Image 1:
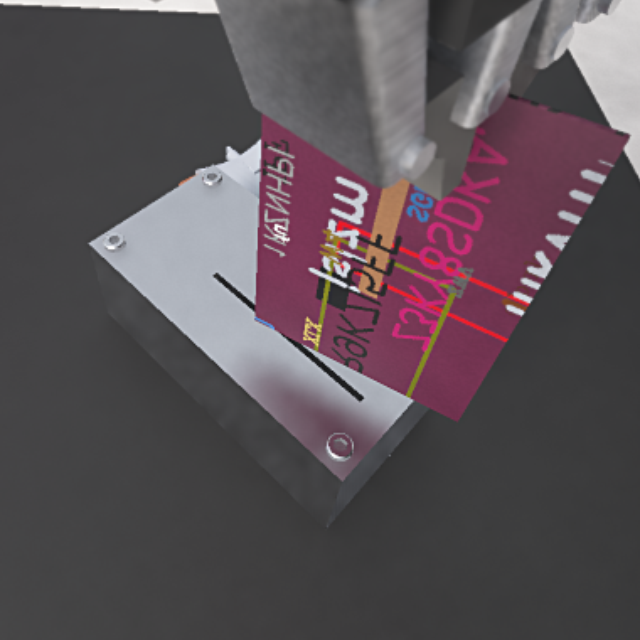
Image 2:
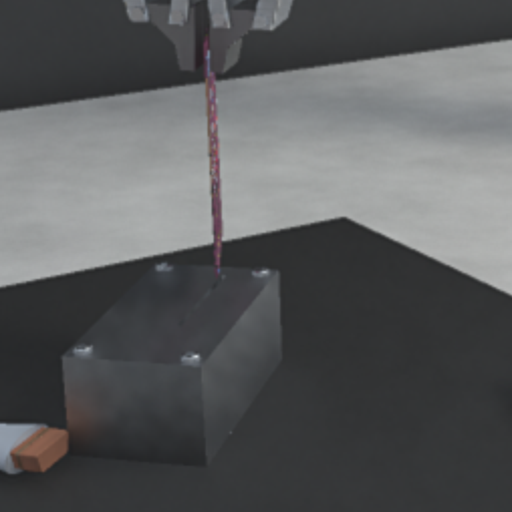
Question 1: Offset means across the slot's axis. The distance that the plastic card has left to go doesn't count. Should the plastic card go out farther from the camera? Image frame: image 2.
No

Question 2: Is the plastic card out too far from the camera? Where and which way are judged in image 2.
Yes

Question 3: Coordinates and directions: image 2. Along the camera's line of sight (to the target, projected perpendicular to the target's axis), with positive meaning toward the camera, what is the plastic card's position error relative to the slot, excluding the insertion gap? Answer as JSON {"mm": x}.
{"mm": -21.1}

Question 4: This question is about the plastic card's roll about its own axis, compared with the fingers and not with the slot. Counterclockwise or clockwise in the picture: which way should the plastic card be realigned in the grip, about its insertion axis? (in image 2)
clockwise

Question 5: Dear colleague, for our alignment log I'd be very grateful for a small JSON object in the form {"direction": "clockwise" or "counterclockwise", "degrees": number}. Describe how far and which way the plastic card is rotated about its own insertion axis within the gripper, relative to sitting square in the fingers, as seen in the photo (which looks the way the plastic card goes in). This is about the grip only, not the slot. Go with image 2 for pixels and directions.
{"direction": "counterclockwise", "degrees": 16}

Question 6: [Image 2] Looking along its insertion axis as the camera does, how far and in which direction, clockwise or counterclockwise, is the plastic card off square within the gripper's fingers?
It's 16° counterclockwise off square in the fingers.

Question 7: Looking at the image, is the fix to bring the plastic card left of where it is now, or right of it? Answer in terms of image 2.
The fix is to bring it left.

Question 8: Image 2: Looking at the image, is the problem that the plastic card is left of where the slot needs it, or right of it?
It's right of it.

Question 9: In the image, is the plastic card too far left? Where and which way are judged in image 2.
No

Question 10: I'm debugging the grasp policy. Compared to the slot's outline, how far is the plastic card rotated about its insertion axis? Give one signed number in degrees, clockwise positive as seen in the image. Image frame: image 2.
-15°

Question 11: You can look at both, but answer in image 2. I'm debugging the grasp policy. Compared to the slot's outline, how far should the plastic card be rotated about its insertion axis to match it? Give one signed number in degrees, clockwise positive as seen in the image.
15°
